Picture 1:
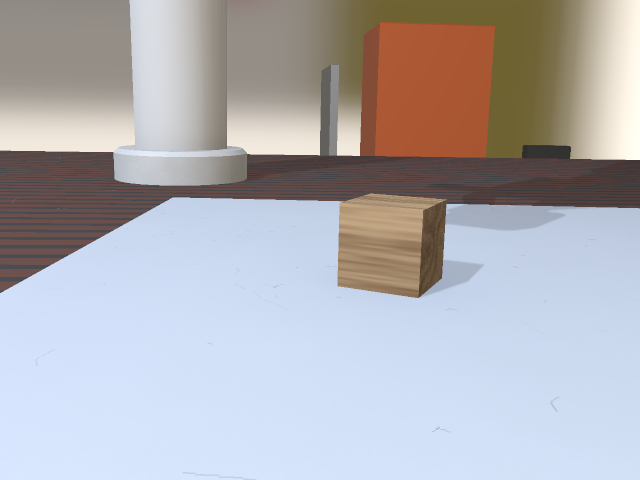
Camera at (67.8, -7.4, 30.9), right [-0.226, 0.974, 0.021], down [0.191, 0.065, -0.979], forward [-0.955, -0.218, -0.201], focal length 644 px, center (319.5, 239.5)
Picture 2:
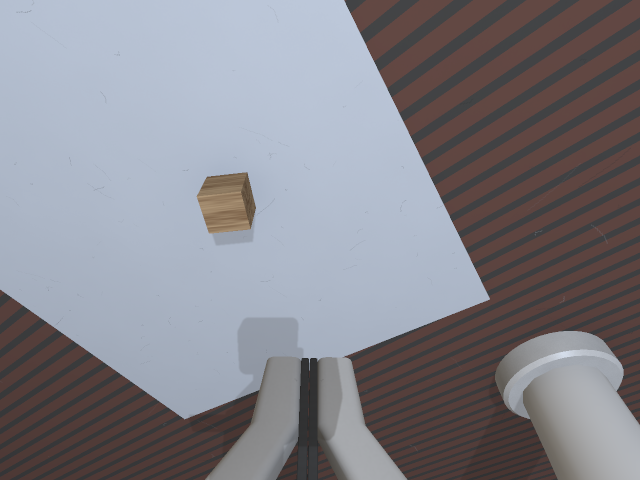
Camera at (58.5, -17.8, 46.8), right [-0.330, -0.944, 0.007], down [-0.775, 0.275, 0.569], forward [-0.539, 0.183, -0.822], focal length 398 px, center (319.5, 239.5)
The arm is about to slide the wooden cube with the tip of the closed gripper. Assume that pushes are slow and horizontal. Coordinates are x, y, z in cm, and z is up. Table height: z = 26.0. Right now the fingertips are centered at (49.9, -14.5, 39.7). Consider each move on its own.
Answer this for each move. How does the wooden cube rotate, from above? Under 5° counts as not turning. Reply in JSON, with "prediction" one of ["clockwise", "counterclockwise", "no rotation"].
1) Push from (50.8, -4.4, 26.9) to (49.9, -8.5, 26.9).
{"prediction": "no rotation"}
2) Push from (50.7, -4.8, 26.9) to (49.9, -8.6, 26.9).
{"prediction": "no rotation"}
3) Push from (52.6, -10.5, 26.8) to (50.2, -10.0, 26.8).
{"prediction": "clockwise"}
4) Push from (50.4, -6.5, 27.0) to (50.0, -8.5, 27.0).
{"prediction": "no rotation"}
